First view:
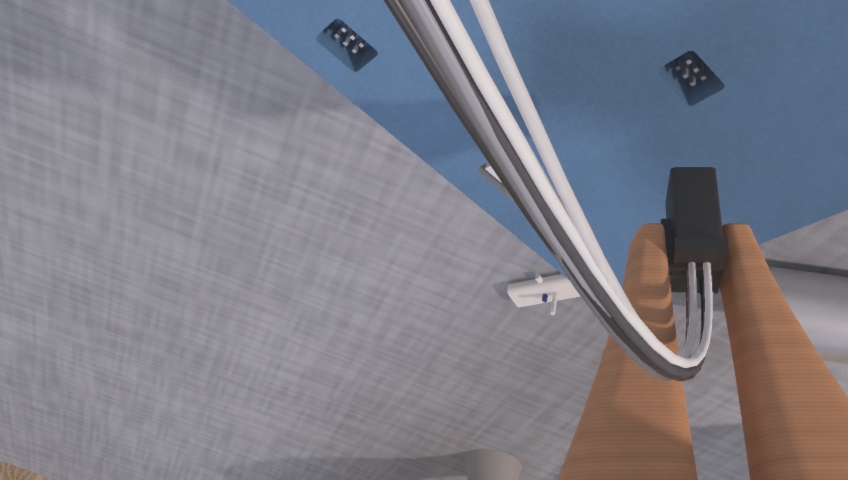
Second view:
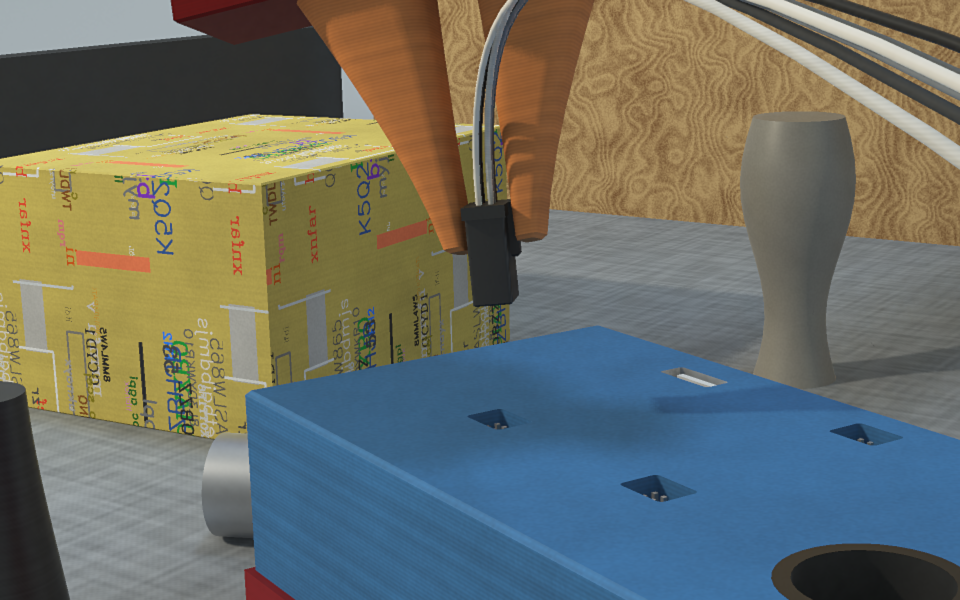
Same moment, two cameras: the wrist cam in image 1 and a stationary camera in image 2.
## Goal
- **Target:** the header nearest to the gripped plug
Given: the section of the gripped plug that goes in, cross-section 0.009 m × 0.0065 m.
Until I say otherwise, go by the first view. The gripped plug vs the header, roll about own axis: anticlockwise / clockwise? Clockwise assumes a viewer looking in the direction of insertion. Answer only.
clockwise
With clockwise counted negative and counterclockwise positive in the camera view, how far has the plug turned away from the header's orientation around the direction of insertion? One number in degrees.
-40.7°
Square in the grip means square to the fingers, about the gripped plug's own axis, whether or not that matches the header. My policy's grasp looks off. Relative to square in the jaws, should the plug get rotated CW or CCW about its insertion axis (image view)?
CW
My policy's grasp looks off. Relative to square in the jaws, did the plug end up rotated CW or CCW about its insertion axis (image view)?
CCW
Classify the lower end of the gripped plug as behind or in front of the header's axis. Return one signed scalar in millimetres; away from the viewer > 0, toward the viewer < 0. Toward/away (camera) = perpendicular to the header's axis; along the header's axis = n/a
6.1
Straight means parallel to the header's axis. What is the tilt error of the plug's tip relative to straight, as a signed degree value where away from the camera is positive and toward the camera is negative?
-4.9°
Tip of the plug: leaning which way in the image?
Left
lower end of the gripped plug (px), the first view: (689, 185)
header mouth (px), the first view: (690, 79)
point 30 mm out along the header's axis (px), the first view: (687, 215)
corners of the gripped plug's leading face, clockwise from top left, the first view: (670, 165), (716, 165), (708, 204), (664, 204)
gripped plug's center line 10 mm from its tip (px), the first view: (694, 238)
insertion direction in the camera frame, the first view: [0.21, -0.75, 0.63]
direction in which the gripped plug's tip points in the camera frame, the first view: [0.12, -0.80, 0.59]
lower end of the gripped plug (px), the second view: (496, 301)
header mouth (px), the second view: (499, 419)
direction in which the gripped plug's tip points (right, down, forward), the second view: [0.10, 0.99, 0.13]
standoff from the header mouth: 18.0 mm
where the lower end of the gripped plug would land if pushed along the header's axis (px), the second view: (499, 408)
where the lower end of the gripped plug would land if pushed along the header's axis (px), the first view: (691, 108)
